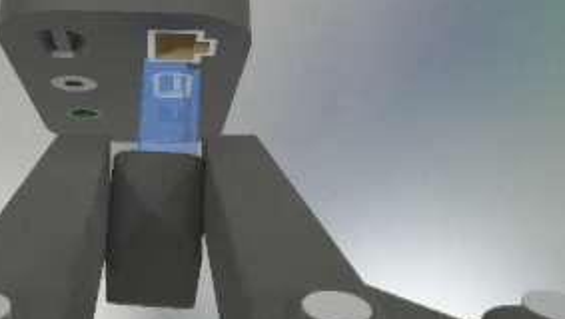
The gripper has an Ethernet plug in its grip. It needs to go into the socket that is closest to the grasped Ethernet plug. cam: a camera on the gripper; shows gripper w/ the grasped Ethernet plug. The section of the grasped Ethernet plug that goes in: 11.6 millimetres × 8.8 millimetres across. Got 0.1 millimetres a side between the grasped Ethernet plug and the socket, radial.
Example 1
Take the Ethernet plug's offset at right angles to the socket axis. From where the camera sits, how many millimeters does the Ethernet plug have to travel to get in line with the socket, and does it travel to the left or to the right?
1 mm, to the right

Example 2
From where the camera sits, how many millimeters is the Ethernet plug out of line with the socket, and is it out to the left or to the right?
1 mm, to the left

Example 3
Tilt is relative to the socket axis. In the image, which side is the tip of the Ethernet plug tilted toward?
Right
